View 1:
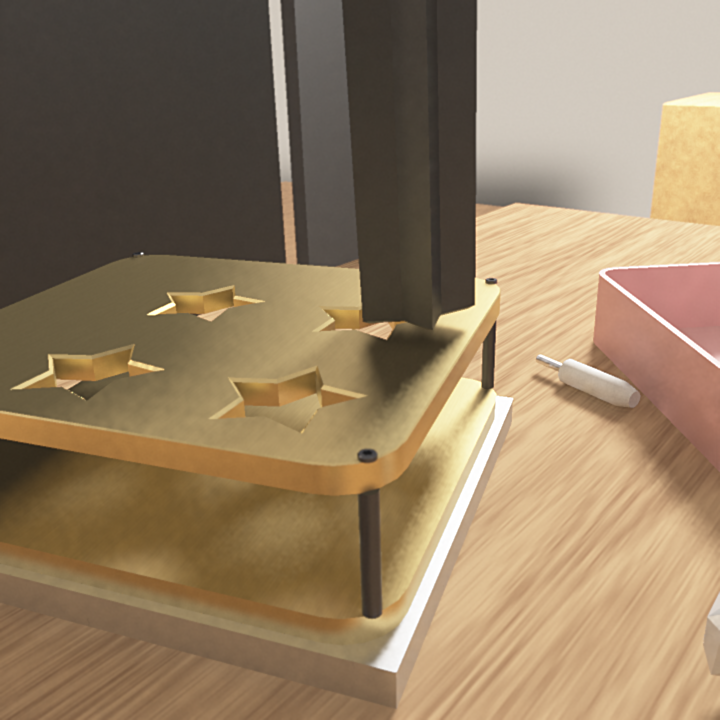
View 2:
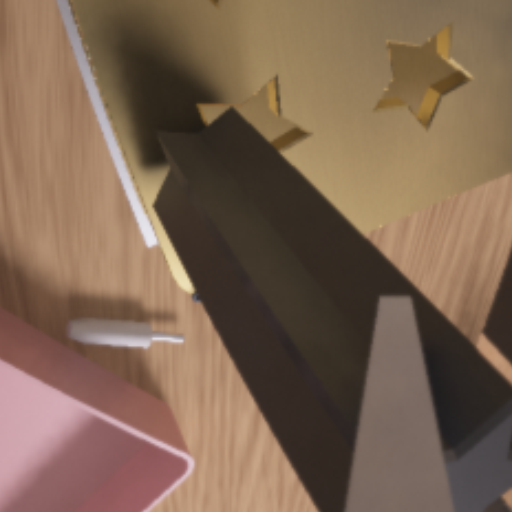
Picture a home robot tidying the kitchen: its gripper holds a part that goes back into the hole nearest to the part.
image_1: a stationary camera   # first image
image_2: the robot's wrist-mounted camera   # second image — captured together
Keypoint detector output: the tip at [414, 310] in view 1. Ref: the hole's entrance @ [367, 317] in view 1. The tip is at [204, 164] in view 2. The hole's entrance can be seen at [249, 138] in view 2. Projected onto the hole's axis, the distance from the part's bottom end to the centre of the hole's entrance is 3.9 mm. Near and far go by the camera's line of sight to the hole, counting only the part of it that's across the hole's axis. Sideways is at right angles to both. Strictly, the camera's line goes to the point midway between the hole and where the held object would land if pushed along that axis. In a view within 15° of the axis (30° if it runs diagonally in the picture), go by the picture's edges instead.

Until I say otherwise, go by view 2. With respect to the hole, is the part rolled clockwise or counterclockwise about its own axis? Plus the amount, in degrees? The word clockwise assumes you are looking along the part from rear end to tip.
Clockwise, 3°
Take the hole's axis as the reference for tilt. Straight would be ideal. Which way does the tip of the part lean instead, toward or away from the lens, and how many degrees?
Away from the lens, 4°
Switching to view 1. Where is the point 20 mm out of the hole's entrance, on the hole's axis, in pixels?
[365, 258]
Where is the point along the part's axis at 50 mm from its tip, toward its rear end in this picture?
[409, 151]
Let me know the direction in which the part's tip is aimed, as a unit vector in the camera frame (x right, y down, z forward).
[0.06, 0.89, 0.45]
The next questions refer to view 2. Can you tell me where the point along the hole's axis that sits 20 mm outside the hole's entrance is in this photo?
[273, 167]
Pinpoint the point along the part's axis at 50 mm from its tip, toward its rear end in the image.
[263, 243]
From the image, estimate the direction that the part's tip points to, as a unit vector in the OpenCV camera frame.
[-0.50, -0.55, 0.67]
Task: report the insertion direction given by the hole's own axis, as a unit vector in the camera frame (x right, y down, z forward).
[-0.50, -0.61, 0.62]
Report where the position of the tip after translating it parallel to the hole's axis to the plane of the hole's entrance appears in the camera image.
[201, 159]
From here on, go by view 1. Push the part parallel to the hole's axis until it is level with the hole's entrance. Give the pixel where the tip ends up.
[414, 321]
